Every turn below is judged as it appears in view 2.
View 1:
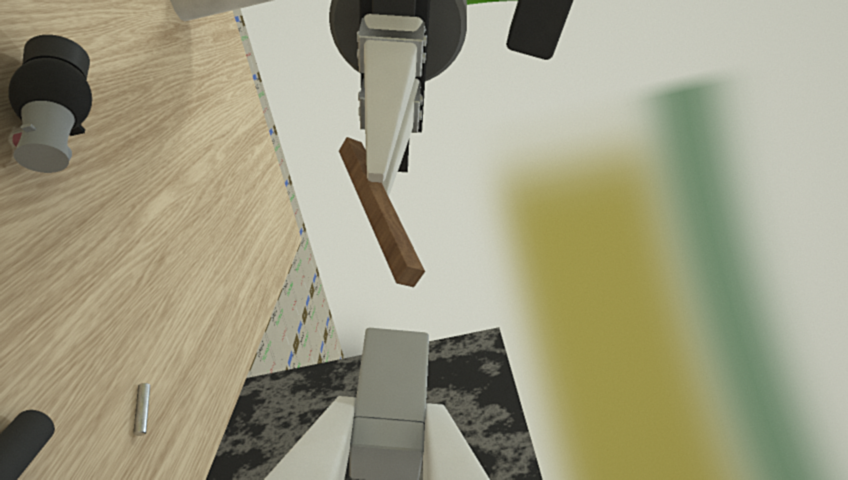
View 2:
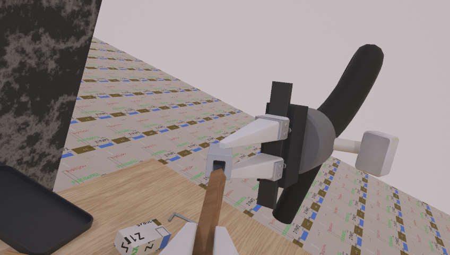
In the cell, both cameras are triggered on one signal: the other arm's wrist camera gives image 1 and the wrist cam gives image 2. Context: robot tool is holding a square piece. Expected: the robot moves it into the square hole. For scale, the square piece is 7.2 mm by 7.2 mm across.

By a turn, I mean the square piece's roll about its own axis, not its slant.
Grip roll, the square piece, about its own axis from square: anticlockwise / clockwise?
anticlockwise
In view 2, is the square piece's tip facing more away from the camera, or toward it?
away
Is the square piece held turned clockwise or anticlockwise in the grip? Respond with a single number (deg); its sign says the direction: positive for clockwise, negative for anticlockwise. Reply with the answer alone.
-31
